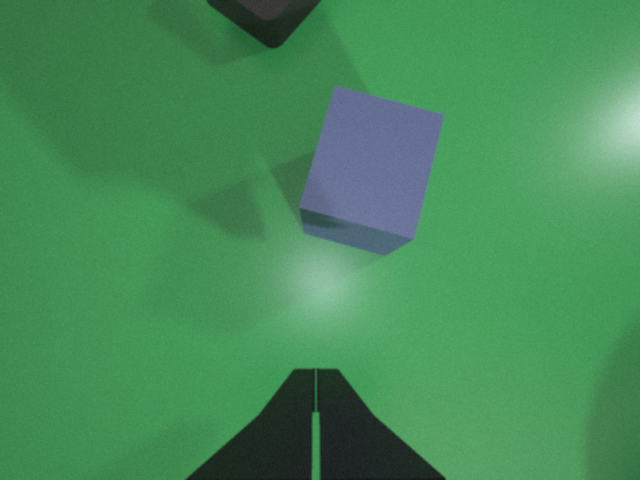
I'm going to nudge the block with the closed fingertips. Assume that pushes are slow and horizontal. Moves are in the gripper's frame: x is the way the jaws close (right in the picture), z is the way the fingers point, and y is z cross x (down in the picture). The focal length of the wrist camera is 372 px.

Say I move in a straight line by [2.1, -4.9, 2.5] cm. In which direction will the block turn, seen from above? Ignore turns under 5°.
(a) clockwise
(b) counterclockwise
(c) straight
b

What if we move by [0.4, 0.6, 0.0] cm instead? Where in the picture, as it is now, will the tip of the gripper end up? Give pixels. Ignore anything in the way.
[328, 387]

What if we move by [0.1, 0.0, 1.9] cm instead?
[317, 340]
